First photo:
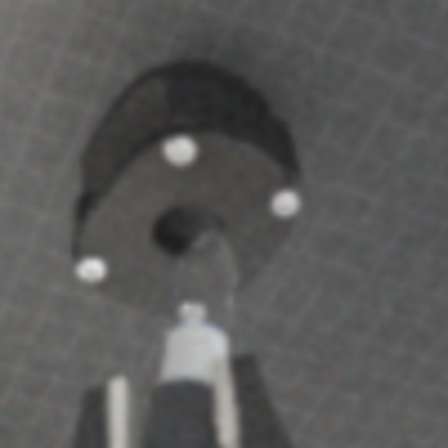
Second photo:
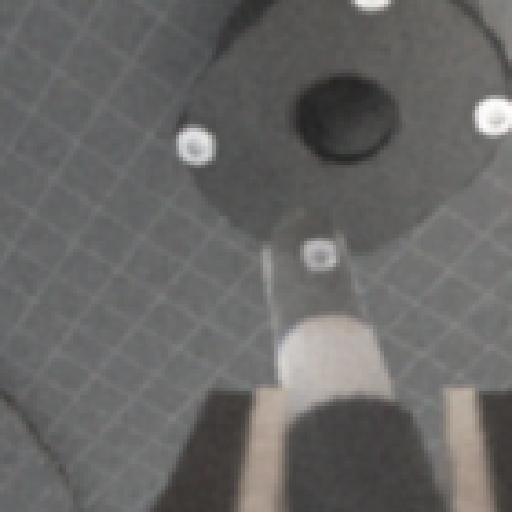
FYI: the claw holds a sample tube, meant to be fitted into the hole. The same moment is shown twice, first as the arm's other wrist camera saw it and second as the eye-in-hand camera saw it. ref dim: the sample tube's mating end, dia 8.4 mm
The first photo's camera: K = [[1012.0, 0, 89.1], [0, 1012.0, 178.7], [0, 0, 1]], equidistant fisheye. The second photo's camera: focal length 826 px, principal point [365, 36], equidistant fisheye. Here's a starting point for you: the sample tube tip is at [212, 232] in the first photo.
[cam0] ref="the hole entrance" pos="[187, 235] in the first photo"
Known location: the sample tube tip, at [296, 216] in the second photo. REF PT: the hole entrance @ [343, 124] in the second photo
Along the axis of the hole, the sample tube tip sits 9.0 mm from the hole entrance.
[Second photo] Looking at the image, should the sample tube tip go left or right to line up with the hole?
Right
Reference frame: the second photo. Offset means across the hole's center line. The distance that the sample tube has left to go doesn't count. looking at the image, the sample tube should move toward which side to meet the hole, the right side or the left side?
the right side
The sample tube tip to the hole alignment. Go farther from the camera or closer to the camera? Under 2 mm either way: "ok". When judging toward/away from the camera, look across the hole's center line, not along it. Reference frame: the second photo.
Closer
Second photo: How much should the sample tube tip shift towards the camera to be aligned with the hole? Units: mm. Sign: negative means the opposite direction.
7.1
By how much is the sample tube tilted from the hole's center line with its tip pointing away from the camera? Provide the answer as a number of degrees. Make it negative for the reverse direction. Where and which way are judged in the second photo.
3
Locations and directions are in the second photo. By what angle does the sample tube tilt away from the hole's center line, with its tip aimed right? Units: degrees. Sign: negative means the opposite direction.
-10
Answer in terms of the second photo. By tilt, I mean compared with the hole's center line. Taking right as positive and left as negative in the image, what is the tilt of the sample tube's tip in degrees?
-10°
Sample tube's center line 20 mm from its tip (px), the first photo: [199, 327]
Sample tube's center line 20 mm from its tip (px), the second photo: [322, 332]
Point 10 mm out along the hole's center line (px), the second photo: [341, 168]
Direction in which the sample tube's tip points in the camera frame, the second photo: [-0.19, -0.32, 0.93]
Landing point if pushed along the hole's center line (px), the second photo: [301, 174]
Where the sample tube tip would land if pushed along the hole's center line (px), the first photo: [207, 198]
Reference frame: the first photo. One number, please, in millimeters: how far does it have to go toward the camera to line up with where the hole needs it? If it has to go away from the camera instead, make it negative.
-7.2 mm
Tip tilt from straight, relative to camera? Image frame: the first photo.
3° toward the camera.
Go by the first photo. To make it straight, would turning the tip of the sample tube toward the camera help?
No
